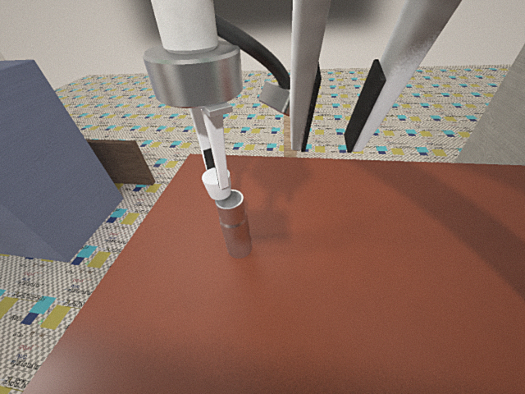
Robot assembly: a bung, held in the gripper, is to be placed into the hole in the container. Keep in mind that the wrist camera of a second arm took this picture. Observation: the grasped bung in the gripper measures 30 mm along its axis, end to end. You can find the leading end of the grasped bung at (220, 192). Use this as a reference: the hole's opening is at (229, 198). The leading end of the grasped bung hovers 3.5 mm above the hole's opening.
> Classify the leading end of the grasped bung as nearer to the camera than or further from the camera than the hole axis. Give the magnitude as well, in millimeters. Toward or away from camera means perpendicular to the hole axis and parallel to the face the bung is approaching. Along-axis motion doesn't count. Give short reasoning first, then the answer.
Lower end at (220, 192), hole at (229, 198)
Gap along the axis ≈ 3.5 mm
Pushed straight in, it lands at (220, 194)
Its miss has a component of 6.1 px further from the camera
Scale that way ≈ 0.48 px/mm
Offset = 6.1 / 0.48 = 12.7 mm
Final answer: further, 12.7 mm
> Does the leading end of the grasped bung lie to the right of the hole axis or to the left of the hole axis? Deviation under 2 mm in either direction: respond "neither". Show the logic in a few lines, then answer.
Lower end at (220, 192), hole at (229, 198)
Gap along the axis ≈ 3.5 mm
Pushed straight in, it lands at (220, 194)
Its miss has a component of 7.0 px to the left
Scale that way ≈ 0.74 px/mm
Offset = 7.0 / 0.74 = 9.5 mm
Final answer: left
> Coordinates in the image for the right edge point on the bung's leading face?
(230, 190)
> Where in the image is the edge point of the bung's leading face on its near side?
(222, 199)
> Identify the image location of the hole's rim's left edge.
(216, 201)
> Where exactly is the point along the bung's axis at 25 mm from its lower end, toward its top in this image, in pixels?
(216, 178)
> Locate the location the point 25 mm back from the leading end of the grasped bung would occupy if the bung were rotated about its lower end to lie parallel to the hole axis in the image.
(216, 178)
